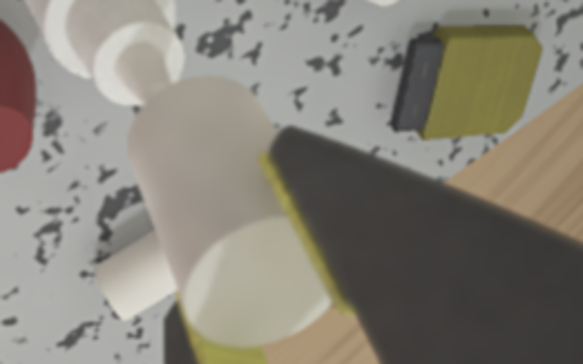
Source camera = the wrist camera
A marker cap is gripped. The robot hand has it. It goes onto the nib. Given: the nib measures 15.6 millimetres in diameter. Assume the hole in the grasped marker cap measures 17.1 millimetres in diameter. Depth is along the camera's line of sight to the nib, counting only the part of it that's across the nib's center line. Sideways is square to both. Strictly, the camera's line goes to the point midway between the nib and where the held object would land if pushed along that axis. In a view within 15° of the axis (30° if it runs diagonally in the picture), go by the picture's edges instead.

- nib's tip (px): (159, 97)
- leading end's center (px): (196, 137)
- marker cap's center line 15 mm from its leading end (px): (230, 206)

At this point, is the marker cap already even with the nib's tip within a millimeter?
no
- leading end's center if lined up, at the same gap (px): (180, 131)
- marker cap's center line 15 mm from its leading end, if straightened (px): (237, 205)
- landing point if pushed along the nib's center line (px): (175, 102)

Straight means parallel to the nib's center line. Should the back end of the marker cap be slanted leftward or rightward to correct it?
It should be slanted rightward.

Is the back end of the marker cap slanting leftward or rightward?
It slants leftward.

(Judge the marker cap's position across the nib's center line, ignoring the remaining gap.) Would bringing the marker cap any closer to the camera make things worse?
No
